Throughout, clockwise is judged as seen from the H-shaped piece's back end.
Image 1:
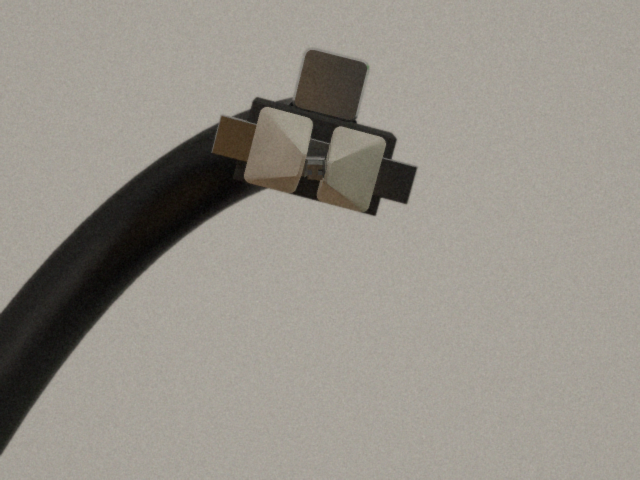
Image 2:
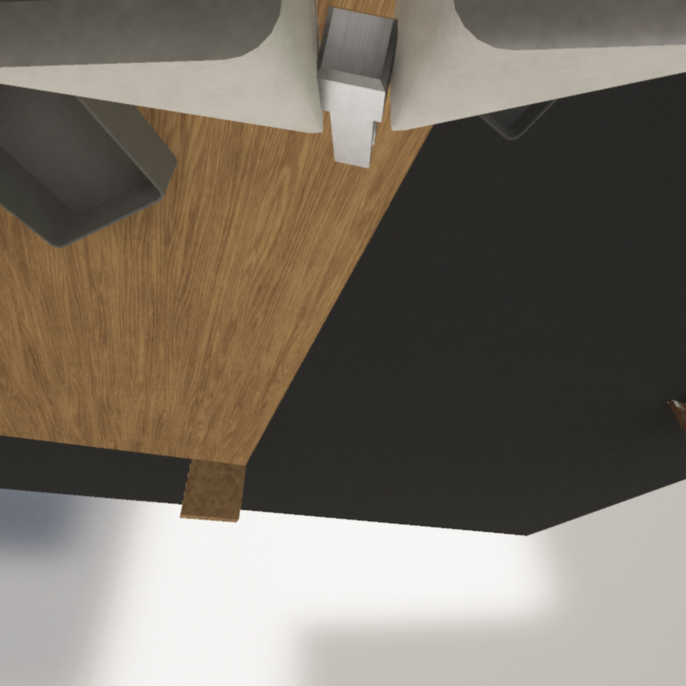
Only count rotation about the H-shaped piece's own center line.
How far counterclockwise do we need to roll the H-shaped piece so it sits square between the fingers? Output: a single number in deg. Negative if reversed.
13

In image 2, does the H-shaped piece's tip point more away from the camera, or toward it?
away
